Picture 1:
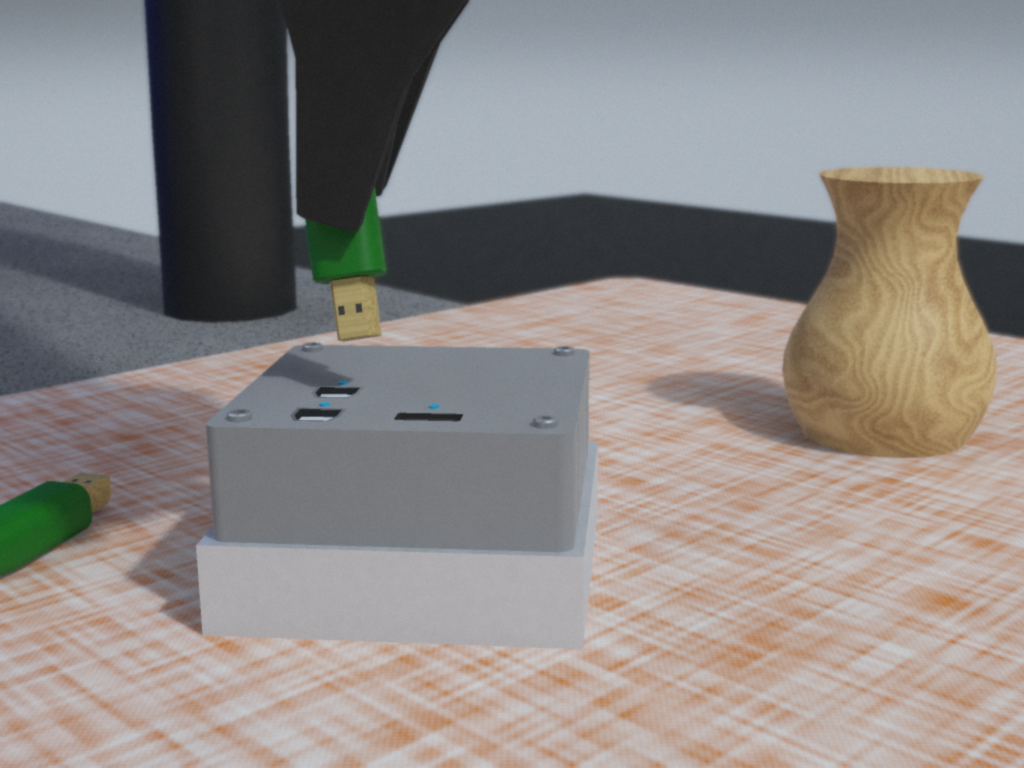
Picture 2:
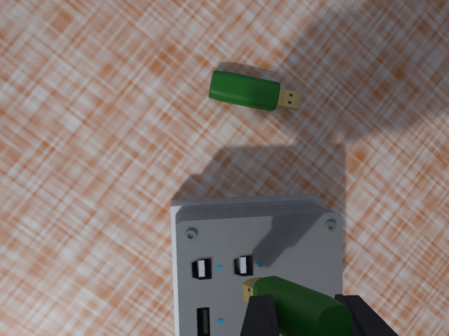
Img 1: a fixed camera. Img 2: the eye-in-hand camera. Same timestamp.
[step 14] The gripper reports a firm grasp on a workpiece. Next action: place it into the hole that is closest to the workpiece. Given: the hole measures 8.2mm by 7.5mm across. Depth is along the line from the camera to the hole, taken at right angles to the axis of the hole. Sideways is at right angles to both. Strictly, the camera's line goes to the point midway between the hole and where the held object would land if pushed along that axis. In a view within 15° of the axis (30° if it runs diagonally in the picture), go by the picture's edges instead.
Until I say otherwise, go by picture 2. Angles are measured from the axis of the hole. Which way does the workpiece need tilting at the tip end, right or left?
Right
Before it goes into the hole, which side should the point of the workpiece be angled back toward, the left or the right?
It should be angled back toward the right.
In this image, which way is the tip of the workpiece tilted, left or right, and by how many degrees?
Left, 16 degrees
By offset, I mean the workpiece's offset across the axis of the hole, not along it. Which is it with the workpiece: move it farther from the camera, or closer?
Move it closer to the camera, 4.5 mm.
